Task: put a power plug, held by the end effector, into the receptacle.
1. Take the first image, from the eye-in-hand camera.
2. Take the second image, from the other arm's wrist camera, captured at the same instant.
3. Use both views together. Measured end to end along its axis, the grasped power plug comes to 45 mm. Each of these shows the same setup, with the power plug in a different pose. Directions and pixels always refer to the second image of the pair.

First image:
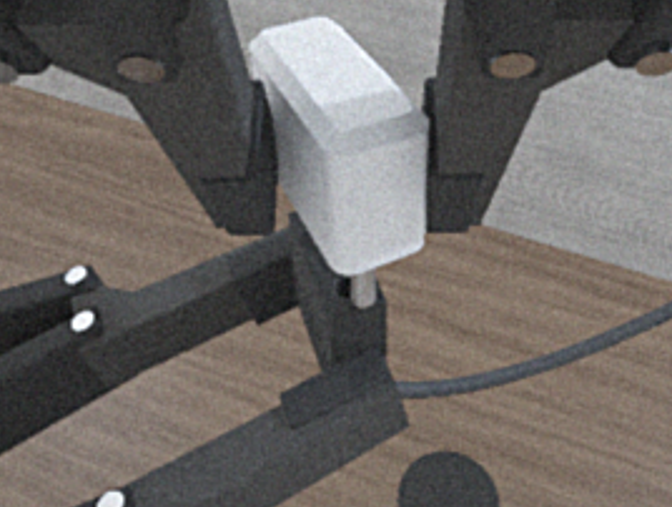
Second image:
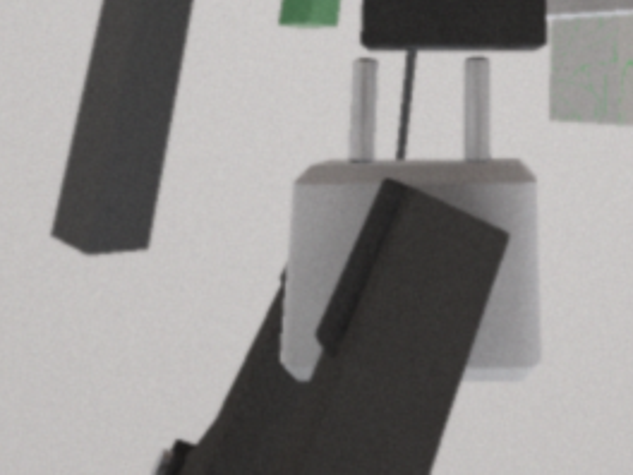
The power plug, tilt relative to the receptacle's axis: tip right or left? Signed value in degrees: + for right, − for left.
0

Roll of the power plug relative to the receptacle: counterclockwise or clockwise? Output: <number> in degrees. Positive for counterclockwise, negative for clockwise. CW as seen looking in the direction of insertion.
7

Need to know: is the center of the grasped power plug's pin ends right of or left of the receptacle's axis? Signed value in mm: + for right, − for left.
-5.5

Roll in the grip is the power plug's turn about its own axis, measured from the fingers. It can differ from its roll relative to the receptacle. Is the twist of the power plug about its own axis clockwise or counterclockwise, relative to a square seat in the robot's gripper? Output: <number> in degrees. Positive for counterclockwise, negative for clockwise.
26
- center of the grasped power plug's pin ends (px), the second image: [421, 58]

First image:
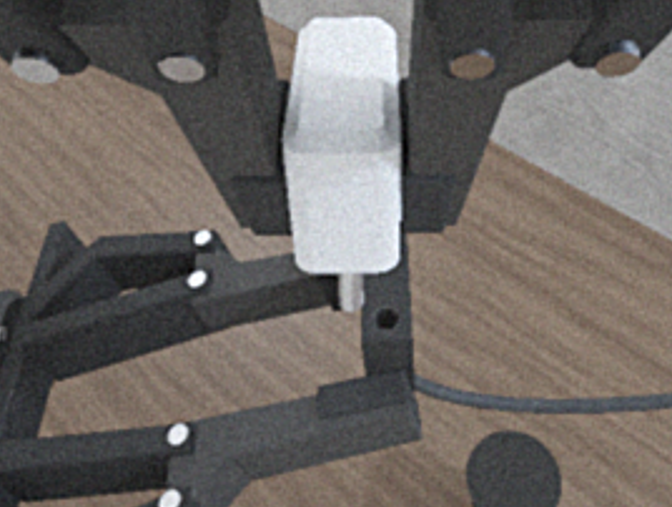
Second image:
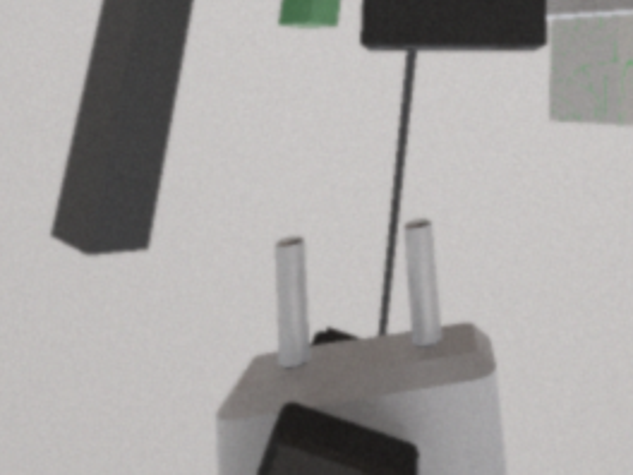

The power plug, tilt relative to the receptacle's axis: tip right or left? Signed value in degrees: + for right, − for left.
-6

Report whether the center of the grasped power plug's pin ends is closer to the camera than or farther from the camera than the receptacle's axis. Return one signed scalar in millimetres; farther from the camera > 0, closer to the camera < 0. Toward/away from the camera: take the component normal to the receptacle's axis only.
-4.9

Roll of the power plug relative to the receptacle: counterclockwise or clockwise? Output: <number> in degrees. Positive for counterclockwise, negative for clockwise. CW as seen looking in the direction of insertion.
0

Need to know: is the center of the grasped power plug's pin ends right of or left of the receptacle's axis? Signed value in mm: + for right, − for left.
-15.1

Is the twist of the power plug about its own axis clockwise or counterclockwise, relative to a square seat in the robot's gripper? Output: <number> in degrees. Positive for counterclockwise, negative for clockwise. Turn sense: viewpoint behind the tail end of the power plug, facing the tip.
0
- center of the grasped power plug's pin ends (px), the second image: [354, 230]

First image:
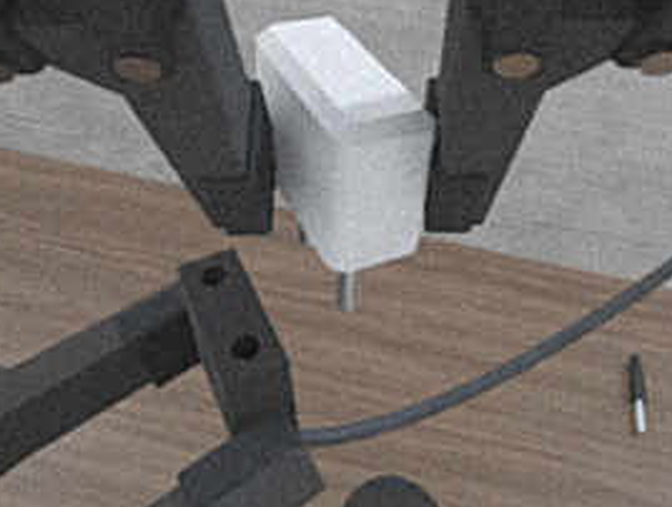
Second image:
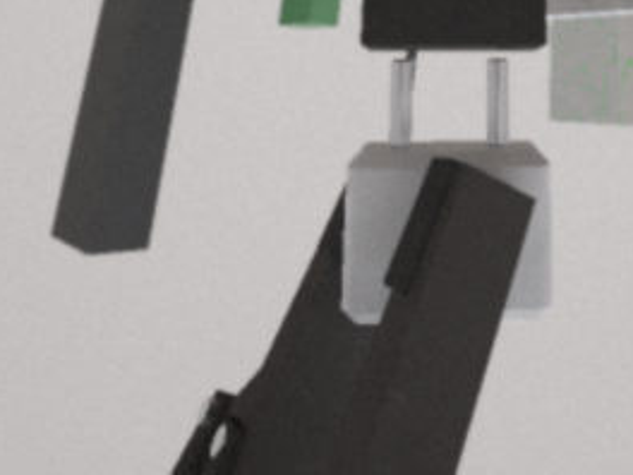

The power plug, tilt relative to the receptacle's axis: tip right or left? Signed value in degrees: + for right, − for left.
0

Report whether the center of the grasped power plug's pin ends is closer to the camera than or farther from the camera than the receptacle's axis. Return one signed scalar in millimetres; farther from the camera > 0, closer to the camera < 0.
19.6

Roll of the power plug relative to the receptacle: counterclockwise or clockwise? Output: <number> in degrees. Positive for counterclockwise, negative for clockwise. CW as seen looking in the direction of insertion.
0

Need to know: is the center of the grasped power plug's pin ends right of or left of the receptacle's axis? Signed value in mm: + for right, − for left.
-0.7

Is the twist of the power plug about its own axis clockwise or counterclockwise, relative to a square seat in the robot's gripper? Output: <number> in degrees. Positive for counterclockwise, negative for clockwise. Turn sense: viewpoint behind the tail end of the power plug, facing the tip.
27
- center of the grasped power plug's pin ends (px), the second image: [450, 58]
